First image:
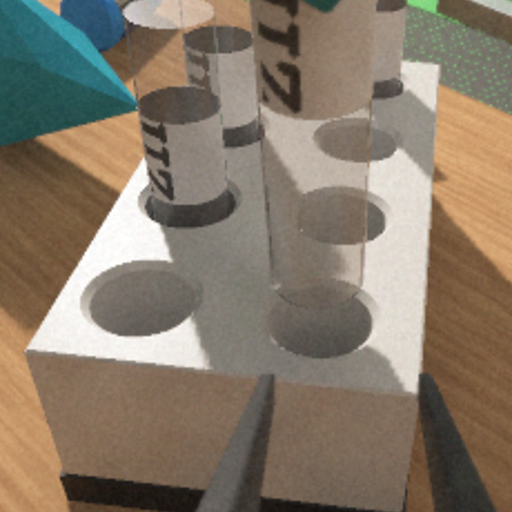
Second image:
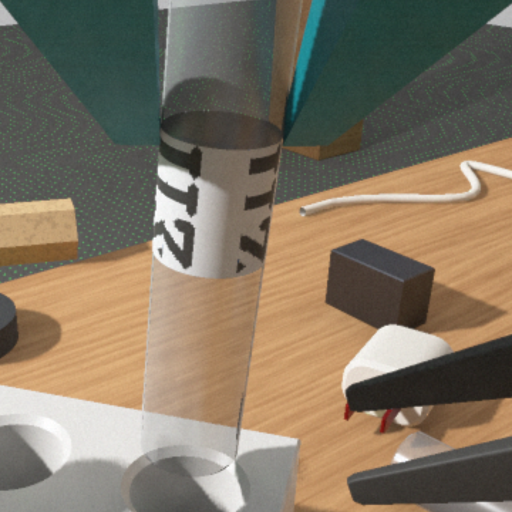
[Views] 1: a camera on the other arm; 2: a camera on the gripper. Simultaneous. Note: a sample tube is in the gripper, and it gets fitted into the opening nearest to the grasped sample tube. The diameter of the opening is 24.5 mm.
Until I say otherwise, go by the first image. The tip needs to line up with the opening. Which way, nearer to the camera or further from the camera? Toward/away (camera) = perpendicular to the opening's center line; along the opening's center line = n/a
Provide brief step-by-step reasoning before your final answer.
The first image: tip at (317, 279), opening at (320, 315)
The second image: tip at (188, 446), opening at (185, 485)
Let g be the gap along the axis, d the offset away from the first image's camera, and s the offset to the right in the first image
s ≈ -0.9 mm
In the first image it looks 8.0 mm out along the axis: 0.75 g + 0.66 d = 8.0
In the second image it looks 0.5 mm across the axis (right is positive): -0.99 d + 0.13 s = 0.5
Solving: g = 11.2 mm, d = -0.6 mm
=> further
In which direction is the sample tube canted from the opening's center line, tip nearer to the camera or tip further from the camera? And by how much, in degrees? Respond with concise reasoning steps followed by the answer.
Tip at (317, 279)
50 mm back along its center line: (314, 66)
If it were straight, that would be at (322, 57)
The difference has a component of 8.3 px nearer to the camera
At about 2.41 px/mm, that's 8.3 / 2.41 = 3.4 mm
Its upper end leans asin(3.4 / 50) = 4° that way, so its tip points further from the camera
=> further, 4 degrees
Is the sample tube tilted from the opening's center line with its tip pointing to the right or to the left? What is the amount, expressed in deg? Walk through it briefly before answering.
Tip at (317, 279)
50 mm back along its center line: (314, 66)
If it were straight, that would be at (322, 57)
The difference has a component of 7.7 px to the left
At about 5.73 px/mm, that's 7.7 / 5.73 = 1.3 mm
Its upper end leans asin(1.3 / 50) = 1° that way, so its tip points to the right
=> right, 1 degree
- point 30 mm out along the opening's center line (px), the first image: (323, 205)
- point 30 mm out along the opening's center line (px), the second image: (187, 368)
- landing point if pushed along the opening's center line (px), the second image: (187, 488)
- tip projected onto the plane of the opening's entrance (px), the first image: (316, 317)
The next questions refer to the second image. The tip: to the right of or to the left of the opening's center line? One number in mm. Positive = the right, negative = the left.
+0.5
